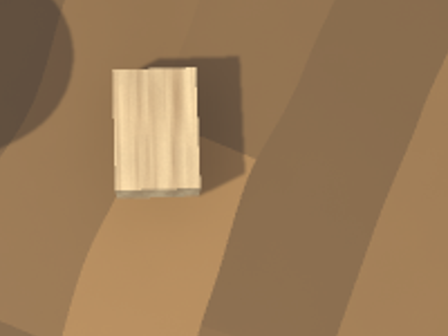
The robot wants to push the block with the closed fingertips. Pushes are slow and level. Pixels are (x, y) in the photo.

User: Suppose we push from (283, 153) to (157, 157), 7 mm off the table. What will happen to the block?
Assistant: It slides, and turns clockwise by about 30° (seen from above).
